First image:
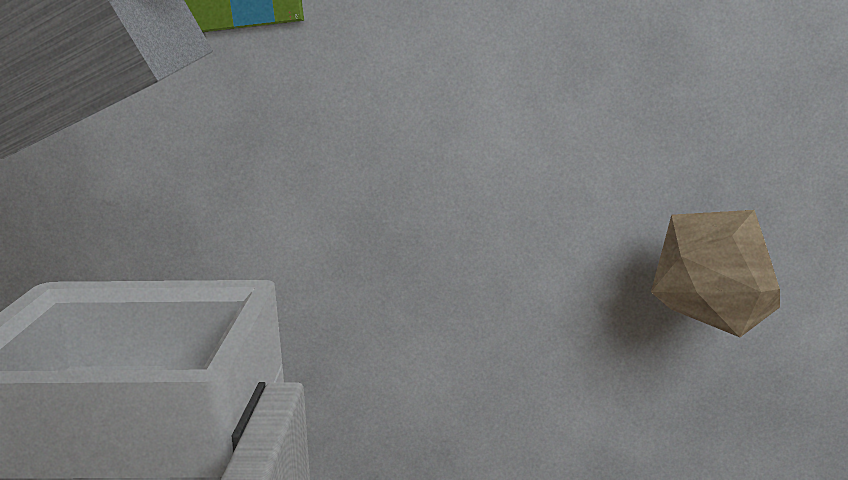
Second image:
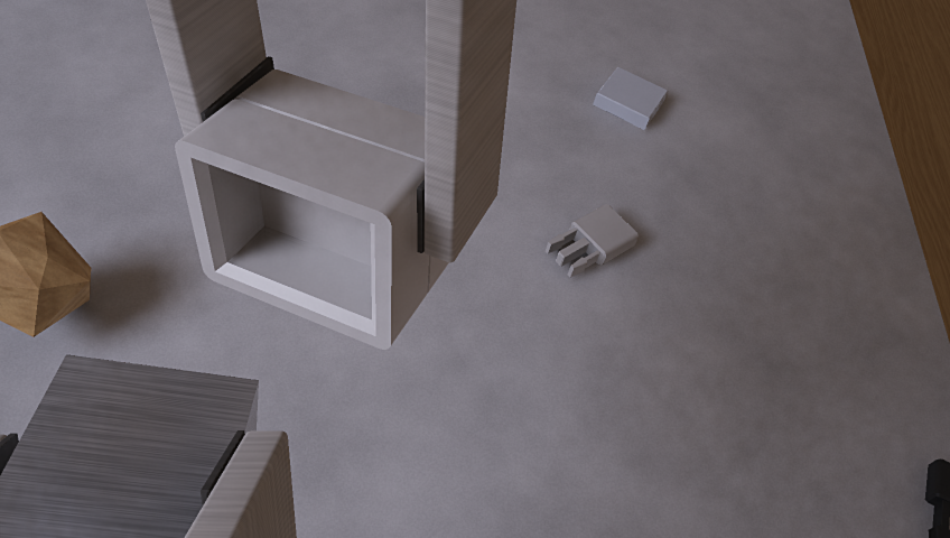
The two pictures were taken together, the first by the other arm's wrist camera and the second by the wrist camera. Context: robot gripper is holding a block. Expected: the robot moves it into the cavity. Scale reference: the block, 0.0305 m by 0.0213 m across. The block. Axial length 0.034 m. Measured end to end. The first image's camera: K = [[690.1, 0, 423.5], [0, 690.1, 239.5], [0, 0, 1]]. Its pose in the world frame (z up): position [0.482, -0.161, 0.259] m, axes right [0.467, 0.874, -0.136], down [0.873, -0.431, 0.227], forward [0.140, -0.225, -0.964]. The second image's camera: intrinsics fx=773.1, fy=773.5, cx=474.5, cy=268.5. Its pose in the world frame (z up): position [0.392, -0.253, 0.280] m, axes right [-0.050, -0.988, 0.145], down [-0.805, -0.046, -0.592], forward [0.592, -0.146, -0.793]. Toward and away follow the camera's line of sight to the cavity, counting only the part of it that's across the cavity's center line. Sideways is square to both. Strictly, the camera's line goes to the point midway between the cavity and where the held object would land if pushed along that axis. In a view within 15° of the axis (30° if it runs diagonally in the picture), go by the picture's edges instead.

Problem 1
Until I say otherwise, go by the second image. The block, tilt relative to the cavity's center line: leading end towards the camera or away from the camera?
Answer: away
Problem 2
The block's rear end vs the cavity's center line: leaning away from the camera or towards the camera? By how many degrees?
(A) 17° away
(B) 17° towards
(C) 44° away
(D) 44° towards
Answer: B
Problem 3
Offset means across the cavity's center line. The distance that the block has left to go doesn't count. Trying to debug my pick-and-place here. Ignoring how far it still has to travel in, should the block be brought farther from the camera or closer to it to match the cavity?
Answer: Closer
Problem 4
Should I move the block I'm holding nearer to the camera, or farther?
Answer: I should move it nearer.
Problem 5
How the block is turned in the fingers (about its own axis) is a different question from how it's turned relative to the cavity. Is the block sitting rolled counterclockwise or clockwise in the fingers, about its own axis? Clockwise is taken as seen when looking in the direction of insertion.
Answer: clockwise
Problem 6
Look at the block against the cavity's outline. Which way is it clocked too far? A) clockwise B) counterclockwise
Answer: A
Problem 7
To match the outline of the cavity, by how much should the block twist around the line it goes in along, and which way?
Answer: Anticlockwise, 7°.
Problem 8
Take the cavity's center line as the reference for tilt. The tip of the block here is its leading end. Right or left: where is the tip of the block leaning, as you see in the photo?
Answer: left
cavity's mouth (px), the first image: x=118, y=324
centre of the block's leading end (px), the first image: x=112, y=103
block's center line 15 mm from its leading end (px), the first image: x=55, y=15
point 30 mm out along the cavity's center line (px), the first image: x=85, y=149
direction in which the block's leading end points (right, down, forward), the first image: [0.42, 0.83, 0.37]
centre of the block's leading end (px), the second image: x=167, y=407
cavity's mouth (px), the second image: x=286, y=250
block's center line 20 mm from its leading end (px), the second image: x=128, y=510
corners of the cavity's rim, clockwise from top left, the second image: x=201, y=169, x=364, y=229, x=367, y=326, x=221, y=268
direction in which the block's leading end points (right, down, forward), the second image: [-0.01, -0.65, 0.76]
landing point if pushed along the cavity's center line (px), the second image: x=284, y=279
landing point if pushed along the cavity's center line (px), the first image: x=145, y=302
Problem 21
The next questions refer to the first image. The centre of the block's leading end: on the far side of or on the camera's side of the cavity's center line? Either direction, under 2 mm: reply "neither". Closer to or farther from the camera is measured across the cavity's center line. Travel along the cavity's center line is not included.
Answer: far side
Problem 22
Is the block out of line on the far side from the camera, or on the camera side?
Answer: On the far side from the camera, 7.2 mm.
